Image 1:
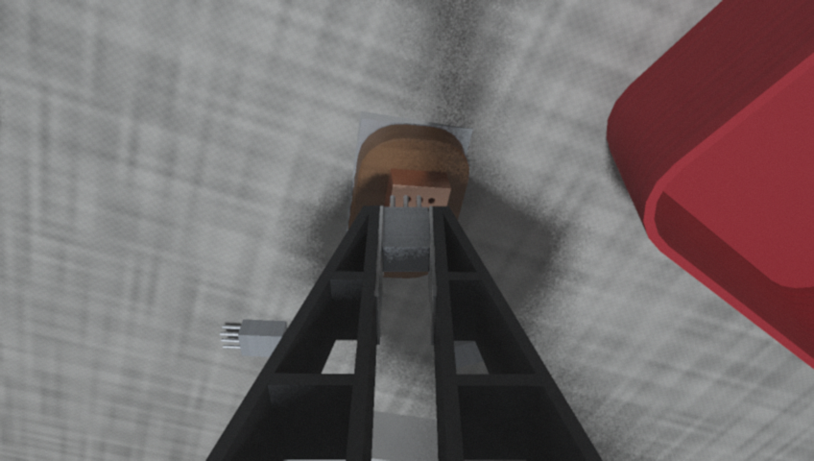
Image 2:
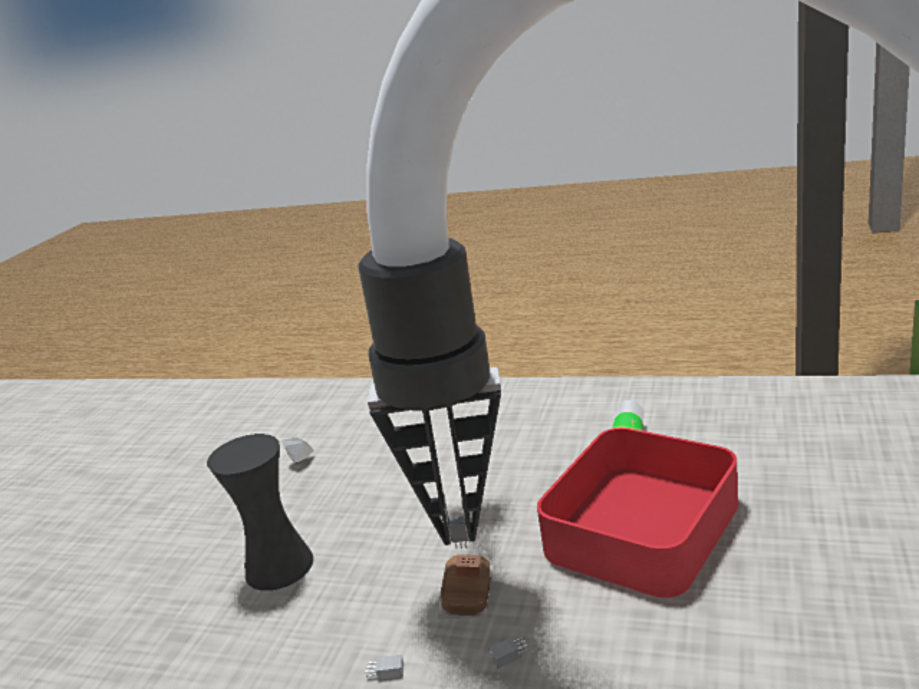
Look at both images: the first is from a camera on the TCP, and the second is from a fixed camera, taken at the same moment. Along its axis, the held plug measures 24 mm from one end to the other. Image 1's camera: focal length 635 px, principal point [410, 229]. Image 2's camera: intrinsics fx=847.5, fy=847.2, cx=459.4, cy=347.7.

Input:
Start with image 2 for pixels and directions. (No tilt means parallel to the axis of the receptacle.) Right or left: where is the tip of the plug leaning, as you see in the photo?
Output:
right
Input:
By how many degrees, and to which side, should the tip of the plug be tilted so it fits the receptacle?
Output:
6.0° to the left
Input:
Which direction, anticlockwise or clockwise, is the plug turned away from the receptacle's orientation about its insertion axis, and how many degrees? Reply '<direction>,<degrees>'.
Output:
anticlockwise,8.9
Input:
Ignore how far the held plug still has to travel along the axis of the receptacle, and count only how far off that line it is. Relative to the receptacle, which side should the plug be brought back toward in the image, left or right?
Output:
Right
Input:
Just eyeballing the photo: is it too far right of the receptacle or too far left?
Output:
It's too far left.
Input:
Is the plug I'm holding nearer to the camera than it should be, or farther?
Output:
It's farther than it should be.
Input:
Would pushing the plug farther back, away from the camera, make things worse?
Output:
Yes
